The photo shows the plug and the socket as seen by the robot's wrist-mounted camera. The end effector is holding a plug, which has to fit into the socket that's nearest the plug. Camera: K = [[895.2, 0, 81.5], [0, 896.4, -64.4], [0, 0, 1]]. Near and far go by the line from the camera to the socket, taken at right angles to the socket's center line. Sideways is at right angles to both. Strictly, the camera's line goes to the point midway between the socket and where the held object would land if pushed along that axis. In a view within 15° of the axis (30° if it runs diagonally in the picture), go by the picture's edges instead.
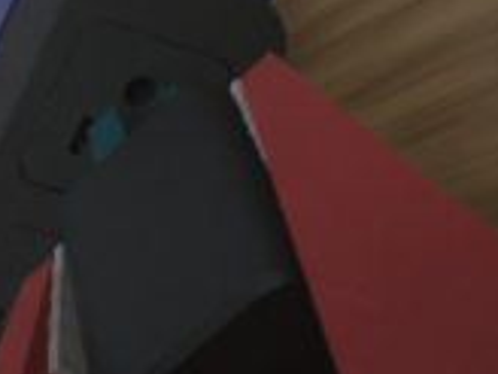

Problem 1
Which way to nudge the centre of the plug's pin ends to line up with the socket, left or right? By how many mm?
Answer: 3.5 mm left
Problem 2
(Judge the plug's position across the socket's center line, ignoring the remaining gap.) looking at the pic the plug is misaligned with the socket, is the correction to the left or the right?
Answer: to the left
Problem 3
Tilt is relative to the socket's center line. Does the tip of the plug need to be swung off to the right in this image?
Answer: No.
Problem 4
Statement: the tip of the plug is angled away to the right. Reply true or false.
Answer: true
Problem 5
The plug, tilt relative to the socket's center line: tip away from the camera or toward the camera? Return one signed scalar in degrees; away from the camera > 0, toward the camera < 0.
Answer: 0
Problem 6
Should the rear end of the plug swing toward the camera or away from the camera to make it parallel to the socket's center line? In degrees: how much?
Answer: 0°
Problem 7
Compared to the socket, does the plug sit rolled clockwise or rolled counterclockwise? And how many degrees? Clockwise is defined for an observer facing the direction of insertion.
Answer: 20° clockwise
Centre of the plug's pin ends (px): [149, 119]
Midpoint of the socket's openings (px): [127, 122]
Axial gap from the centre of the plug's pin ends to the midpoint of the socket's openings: 2.3 mm
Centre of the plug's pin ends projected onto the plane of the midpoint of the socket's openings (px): [145, 113]
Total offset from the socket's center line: 3.5 mm
